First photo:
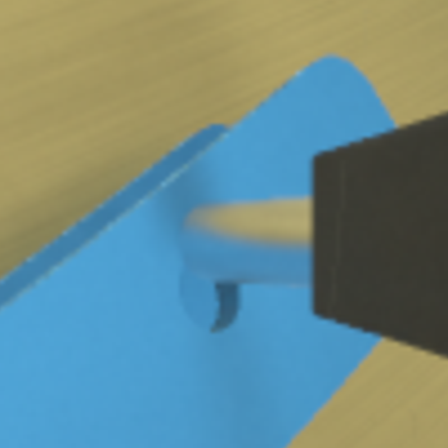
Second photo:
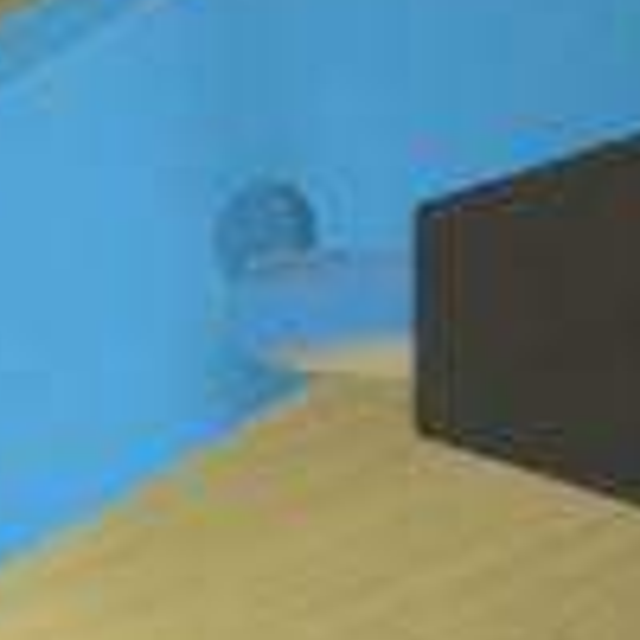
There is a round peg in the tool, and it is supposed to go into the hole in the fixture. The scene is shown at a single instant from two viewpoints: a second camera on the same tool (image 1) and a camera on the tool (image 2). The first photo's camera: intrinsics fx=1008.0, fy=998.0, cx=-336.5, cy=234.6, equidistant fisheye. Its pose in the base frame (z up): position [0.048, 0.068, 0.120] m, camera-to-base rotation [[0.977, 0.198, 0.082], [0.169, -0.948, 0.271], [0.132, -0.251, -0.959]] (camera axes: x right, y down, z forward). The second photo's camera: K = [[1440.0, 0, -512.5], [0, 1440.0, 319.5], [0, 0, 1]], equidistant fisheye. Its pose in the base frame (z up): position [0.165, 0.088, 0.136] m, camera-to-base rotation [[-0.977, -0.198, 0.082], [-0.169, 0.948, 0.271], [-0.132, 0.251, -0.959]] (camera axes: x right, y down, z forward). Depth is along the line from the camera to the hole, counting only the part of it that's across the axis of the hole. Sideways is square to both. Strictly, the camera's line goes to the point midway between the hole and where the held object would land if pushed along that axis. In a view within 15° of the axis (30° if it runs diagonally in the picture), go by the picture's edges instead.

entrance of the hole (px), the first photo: (210, 291)
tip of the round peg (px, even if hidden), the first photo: (209, 241)
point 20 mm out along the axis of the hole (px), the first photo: (331, 248)
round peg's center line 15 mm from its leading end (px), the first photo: (284, 242)
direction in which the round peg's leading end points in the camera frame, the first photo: [0.00, 0.00, 1.00]
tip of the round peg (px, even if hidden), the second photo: (266, 310)
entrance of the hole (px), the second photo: (266, 237)
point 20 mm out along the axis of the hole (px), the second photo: (378, 300)
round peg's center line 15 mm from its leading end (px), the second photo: (374, 309)
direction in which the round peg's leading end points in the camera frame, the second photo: [0.00, 0.00, 1.00]
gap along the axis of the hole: 1 mm
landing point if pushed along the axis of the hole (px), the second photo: (261, 307)
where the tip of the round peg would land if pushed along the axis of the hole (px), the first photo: (202, 243)
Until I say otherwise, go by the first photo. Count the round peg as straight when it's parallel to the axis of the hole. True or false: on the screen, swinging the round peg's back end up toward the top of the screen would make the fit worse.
False
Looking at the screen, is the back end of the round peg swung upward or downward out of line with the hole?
downward
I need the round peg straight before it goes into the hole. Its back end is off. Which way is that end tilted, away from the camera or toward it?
Toward the camera.
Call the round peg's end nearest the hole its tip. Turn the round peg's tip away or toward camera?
toward
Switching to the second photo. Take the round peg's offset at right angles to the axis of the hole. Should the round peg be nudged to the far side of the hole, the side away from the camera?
No
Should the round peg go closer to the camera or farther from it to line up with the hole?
Closer
